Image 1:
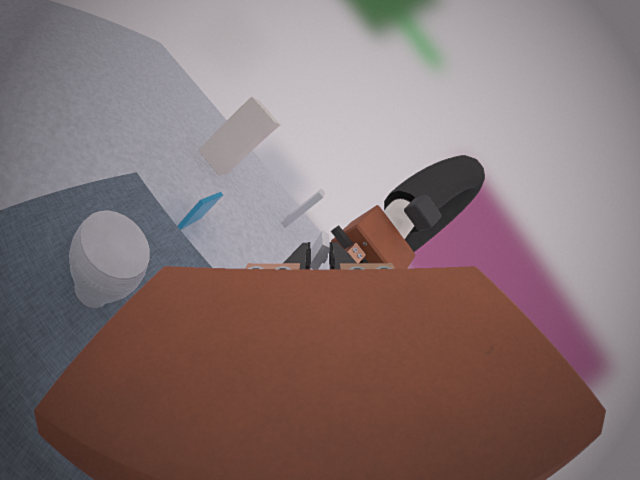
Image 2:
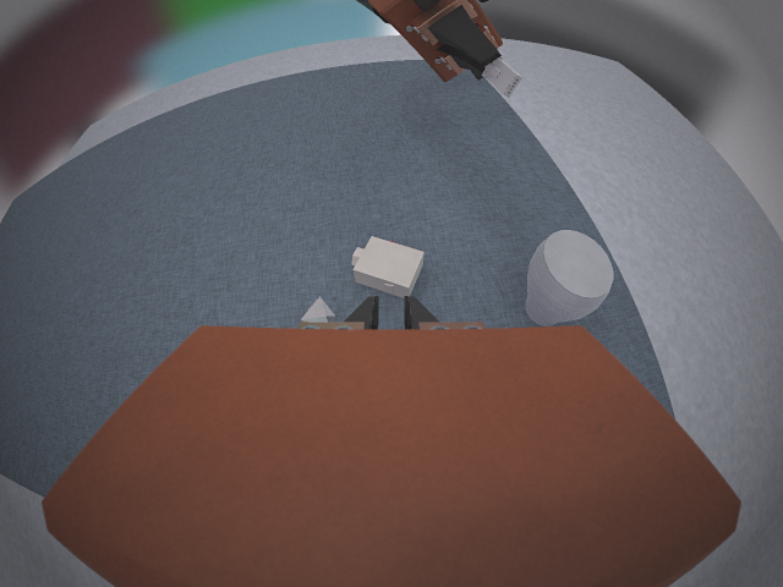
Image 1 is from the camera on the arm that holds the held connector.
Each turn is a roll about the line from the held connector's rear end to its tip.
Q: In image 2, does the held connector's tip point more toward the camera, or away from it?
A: toward

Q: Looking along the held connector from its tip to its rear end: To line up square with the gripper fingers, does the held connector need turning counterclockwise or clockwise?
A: clockwise

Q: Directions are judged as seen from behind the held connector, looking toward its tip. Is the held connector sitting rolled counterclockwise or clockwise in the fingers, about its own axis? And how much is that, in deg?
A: clockwise, 29.8°

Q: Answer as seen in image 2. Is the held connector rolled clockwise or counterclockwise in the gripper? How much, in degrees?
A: counterclockwise, 29.8°

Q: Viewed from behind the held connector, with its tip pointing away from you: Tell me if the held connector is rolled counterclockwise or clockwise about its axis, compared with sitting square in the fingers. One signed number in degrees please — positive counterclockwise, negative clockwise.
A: -29.8
